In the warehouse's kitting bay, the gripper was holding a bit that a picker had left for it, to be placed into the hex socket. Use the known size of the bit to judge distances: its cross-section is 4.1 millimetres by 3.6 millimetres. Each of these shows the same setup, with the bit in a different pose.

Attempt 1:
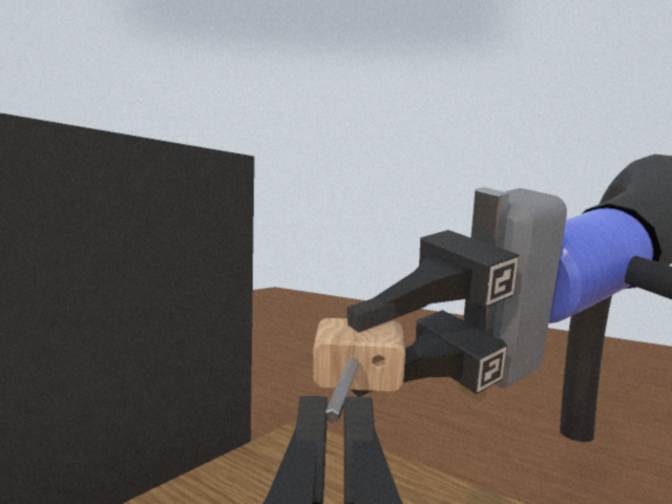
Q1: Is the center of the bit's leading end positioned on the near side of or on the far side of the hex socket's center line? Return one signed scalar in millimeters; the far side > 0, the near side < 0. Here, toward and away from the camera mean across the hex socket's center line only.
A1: -0.6
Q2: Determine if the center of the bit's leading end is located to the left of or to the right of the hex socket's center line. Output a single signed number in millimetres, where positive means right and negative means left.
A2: -8.3
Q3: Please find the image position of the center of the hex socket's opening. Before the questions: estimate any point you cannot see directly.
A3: [378, 361]

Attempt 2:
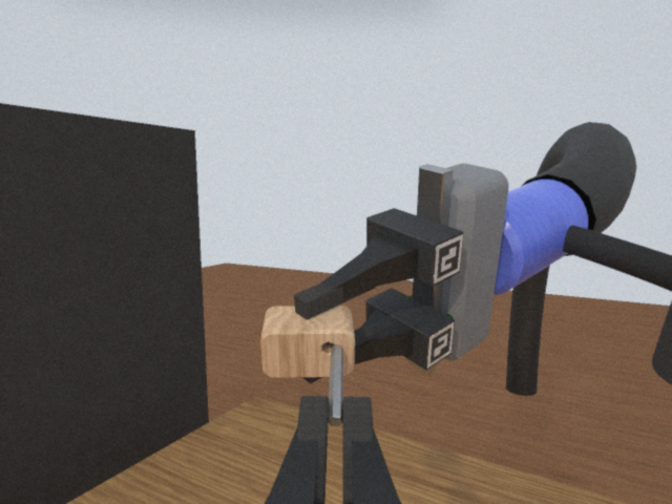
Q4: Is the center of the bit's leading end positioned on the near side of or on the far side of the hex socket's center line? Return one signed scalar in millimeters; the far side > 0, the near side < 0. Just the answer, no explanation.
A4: 0.1
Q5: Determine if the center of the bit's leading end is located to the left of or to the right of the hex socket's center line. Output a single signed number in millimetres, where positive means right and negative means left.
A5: 2.7
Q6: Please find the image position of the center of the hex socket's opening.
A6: [328, 348]

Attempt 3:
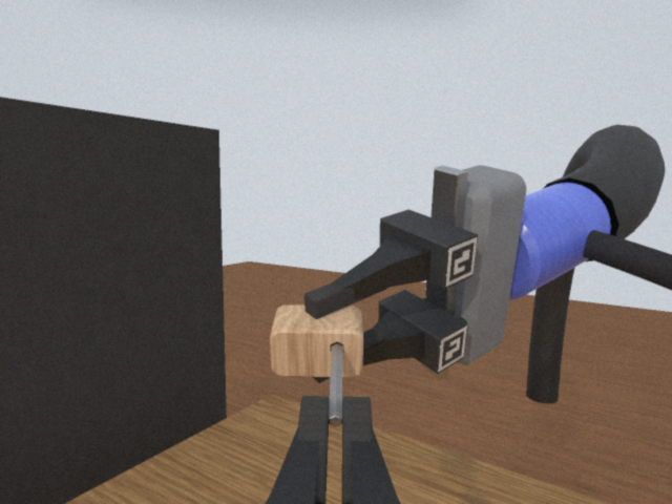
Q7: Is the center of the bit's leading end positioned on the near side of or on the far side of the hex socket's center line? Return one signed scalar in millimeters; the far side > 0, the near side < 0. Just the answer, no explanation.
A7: 0.0
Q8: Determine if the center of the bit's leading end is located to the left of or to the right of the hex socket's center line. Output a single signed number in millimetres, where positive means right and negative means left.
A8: 0.0
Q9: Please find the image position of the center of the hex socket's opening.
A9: [337, 348]

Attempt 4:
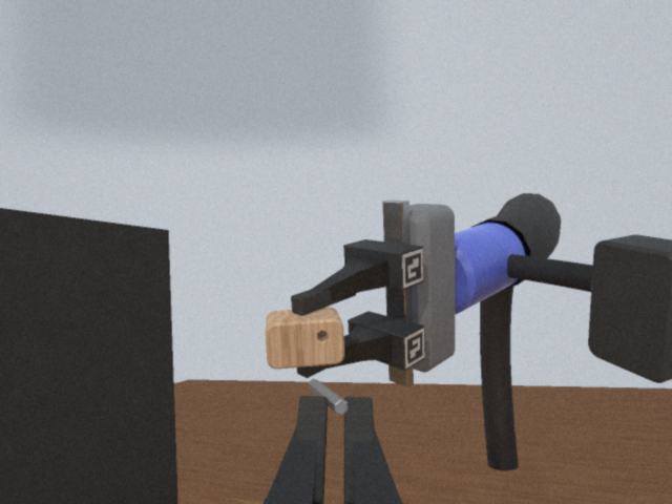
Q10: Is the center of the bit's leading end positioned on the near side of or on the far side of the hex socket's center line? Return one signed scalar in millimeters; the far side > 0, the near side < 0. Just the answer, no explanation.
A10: 3.9
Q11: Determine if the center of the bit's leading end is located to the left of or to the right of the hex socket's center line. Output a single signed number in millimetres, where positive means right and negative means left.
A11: -6.7
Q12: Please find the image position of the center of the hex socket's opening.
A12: [322, 336]

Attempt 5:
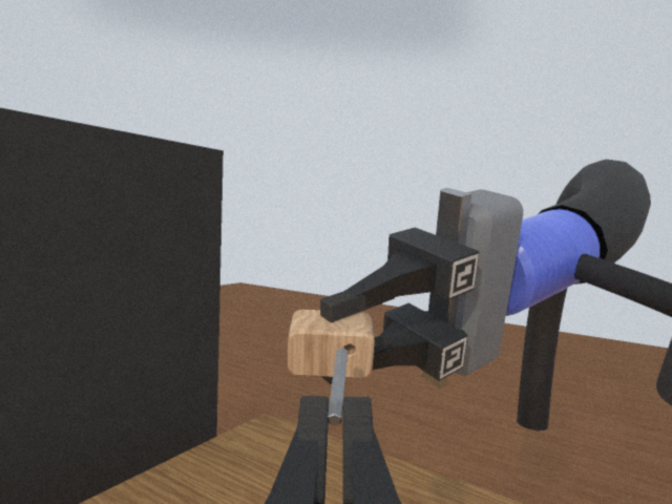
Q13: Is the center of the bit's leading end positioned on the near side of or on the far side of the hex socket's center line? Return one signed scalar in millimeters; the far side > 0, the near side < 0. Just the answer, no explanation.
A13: -6.1
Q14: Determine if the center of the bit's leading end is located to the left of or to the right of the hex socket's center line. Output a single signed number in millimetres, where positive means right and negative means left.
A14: -2.6
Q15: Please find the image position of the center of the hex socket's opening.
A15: [349, 350]

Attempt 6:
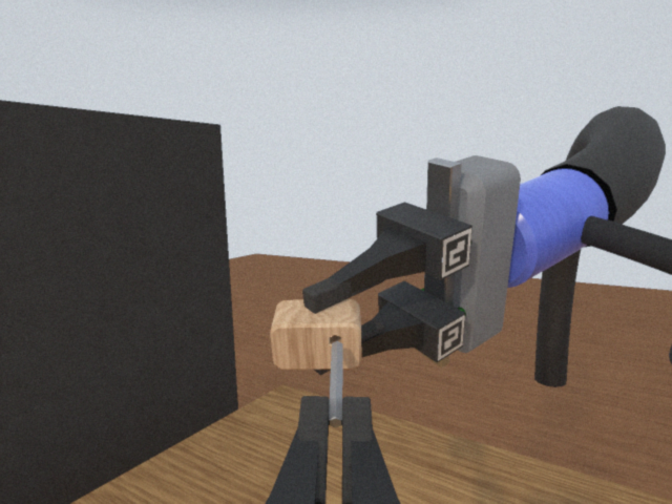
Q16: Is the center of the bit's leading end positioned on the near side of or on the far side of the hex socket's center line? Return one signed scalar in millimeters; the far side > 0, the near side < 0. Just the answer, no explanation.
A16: -1.7
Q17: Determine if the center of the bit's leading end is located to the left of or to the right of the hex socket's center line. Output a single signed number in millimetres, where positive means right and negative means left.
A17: 0.5
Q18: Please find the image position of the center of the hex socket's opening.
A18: [335, 341]

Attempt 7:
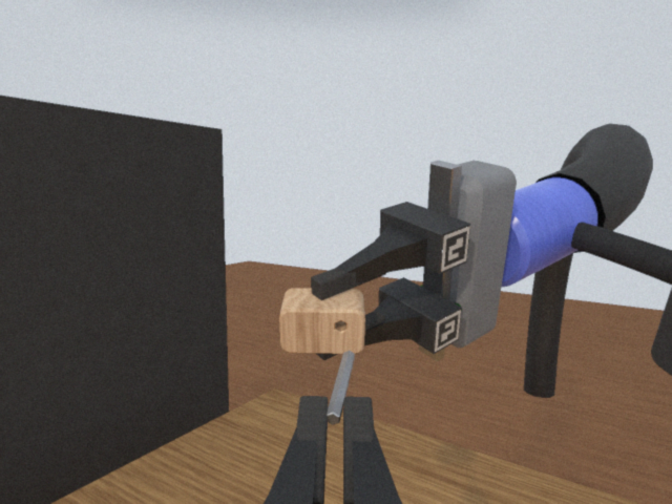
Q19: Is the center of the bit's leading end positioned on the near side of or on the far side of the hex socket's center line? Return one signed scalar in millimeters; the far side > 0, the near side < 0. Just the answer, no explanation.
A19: 1.1
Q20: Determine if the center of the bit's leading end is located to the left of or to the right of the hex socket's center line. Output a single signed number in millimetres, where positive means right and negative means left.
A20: 2.7
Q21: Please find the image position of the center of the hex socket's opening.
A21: [340, 326]

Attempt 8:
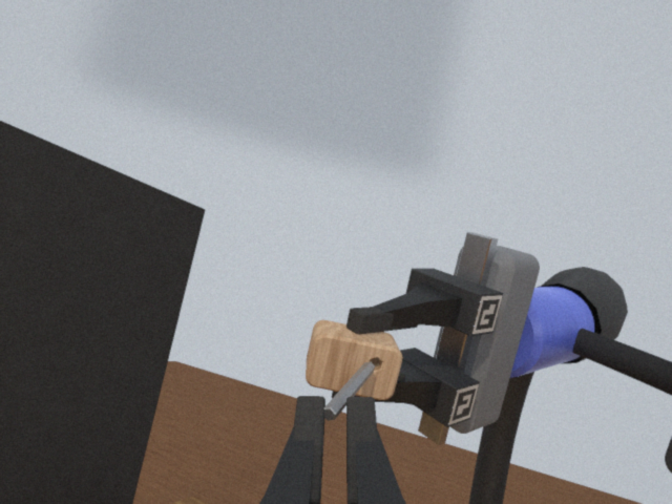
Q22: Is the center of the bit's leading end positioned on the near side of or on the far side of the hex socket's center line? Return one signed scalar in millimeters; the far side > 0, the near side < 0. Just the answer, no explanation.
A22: -1.1
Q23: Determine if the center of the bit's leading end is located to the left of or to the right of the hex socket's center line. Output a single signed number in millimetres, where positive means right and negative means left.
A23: -2.2
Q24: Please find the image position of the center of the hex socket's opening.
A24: [375, 364]
